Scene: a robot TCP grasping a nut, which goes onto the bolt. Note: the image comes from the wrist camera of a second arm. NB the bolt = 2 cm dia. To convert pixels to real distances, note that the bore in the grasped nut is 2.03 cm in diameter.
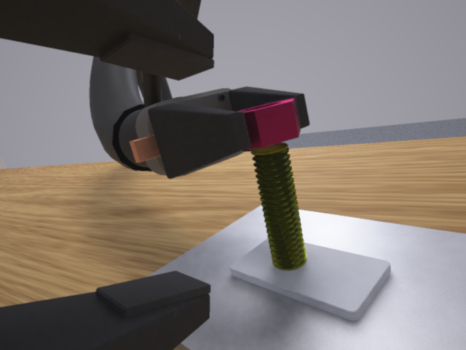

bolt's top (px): (269, 147)
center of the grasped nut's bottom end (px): (268, 140)
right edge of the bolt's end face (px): (287, 143)
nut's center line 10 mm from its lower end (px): (264, 120)
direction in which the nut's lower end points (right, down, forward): [0.23, 0.95, 0.23]
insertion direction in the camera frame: [0.20, 0.94, 0.26]
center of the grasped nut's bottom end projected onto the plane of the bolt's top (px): (269, 147)

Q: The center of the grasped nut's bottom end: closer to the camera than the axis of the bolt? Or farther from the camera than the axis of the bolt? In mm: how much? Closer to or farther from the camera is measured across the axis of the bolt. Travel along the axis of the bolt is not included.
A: Unclear from this view: somewhere between 2.0 mm closer and 9.0 mm farther. I'd look again from closer, or from another side.

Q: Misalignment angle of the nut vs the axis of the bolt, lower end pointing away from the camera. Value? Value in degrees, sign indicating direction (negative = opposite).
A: -2
